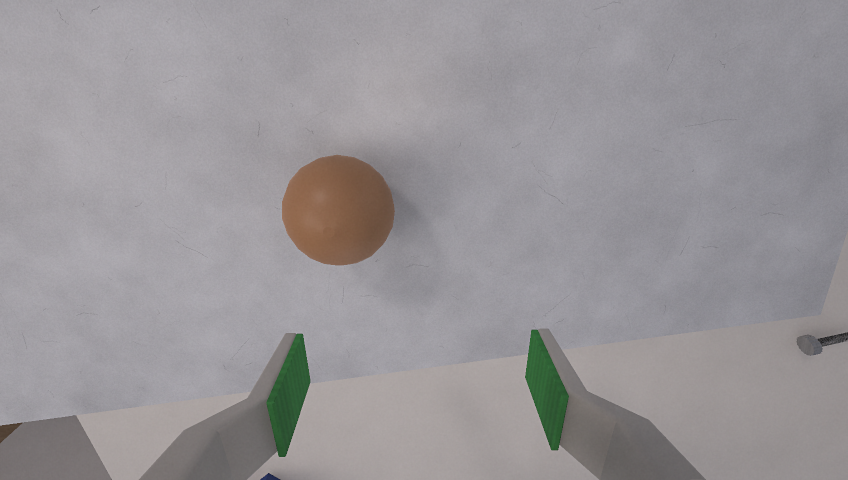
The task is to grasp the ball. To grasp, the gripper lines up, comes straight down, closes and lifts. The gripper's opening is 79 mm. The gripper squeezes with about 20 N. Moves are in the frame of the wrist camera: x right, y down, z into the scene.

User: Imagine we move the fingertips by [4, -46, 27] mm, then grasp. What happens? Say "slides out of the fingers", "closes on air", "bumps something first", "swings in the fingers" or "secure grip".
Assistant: bumps something first

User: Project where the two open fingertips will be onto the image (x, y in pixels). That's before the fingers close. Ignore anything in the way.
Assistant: [334, 231] and [519, 229]

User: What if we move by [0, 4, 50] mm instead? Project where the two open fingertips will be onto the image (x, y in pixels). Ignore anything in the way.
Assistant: [338, 334] and [500, 331]

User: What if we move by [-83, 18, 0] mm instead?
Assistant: [75, 408] and [298, 403]
